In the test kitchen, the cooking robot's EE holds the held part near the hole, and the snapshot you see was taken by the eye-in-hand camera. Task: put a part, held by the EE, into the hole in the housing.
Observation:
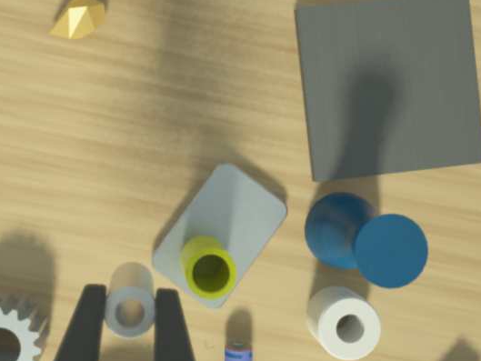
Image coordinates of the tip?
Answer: (131, 283)
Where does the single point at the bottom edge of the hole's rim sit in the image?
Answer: (211, 292)
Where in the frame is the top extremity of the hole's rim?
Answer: (211, 254)
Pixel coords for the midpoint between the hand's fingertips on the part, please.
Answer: (131, 295)
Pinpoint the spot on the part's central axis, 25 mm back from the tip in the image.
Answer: (130, 307)
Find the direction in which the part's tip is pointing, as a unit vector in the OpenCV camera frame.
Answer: [-0.05, 0.00, 1.00]
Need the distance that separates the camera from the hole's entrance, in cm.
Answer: 19.4 cm
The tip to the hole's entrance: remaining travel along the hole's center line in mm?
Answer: Hard to tell when looking along the axis: roughly 16 to 36 mm. A side view would settle it.
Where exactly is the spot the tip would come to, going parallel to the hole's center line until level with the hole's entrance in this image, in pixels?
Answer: (133, 265)
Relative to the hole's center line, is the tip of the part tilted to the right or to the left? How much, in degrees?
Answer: 0.0°
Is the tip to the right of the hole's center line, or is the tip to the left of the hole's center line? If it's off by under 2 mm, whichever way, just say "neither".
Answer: left
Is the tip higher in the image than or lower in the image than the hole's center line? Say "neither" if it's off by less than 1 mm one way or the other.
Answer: higher
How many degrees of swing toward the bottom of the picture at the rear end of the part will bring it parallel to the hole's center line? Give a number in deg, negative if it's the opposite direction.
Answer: 0.2
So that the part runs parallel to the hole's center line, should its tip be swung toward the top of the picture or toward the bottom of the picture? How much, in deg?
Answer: up, 0.2°
